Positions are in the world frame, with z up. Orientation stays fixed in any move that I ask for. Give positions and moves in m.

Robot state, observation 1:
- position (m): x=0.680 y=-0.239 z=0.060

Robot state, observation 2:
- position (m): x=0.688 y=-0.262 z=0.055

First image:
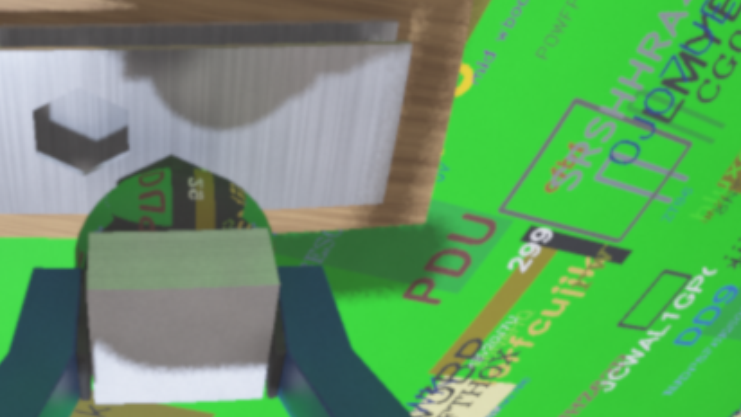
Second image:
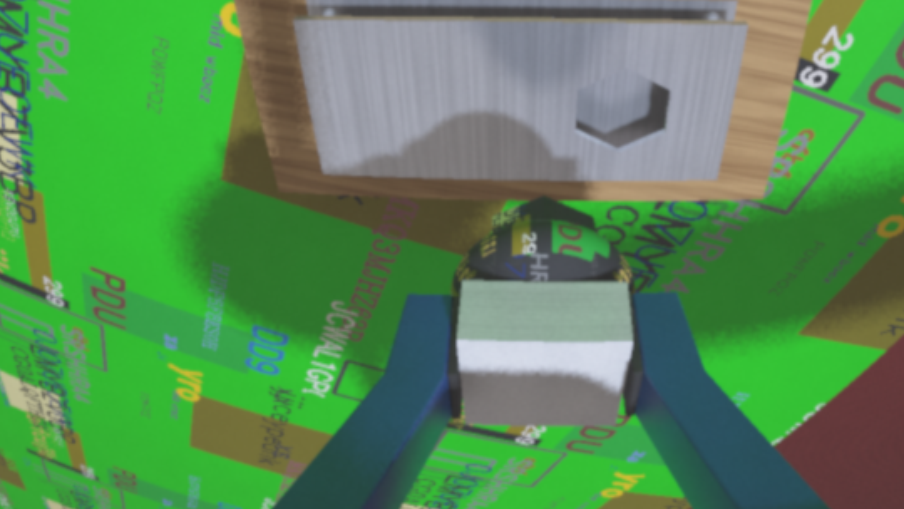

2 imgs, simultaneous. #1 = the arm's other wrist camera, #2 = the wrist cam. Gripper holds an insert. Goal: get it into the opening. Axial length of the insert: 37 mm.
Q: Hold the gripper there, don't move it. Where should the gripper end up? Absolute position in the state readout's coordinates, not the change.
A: x=0.688 y=-0.262 z=0.055

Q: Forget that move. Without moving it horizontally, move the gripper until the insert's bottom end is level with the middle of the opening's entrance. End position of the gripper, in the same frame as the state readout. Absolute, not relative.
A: x=0.688 y=-0.262 z=0.023
